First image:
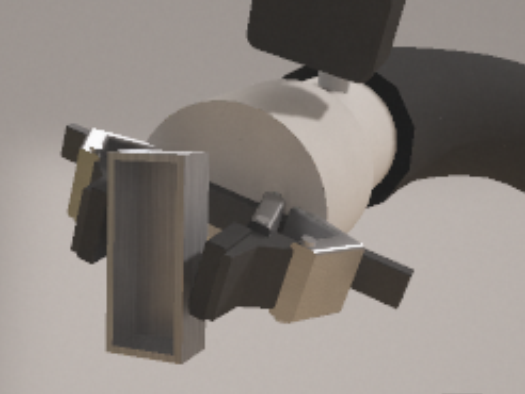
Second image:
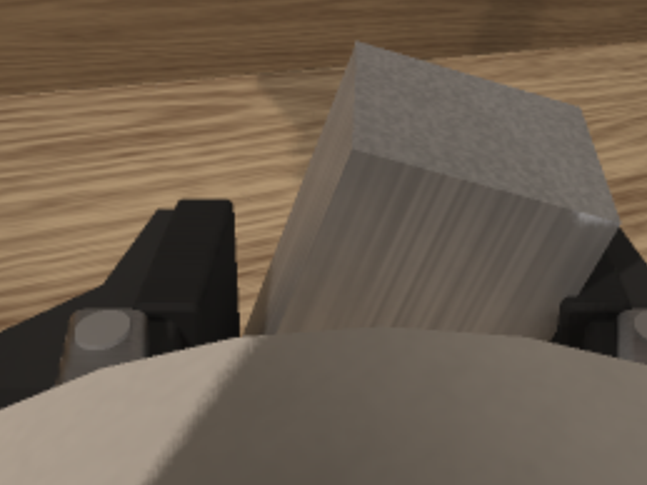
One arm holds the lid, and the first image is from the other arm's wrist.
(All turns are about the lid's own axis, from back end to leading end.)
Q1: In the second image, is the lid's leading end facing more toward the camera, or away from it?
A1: Away
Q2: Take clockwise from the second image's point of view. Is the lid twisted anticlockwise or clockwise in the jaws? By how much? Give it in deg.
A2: Clockwise, 19°
